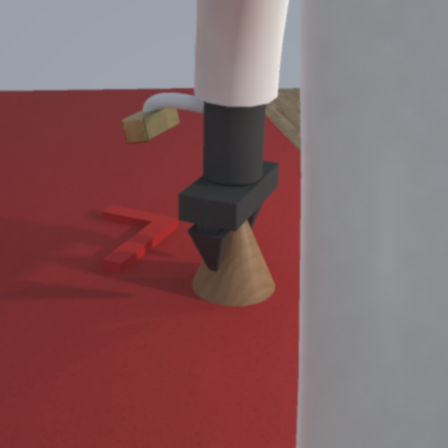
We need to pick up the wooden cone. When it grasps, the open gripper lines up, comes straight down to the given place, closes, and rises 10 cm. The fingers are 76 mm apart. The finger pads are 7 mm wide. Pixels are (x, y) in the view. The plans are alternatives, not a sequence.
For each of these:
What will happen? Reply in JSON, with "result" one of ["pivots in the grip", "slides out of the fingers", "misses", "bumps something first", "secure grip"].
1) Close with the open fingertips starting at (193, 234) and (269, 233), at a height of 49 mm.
{"result": "slides out of the fingers"}
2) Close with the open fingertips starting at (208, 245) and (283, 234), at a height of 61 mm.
{"result": "misses"}
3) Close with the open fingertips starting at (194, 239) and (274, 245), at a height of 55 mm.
{"result": "slides out of the fingers"}
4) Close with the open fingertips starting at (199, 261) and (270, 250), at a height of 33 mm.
{"result": "secure grip"}
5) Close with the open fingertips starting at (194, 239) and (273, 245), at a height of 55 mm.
{"result": "slides out of the fingers"}
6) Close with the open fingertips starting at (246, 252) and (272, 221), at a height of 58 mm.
{"result": "misses"}
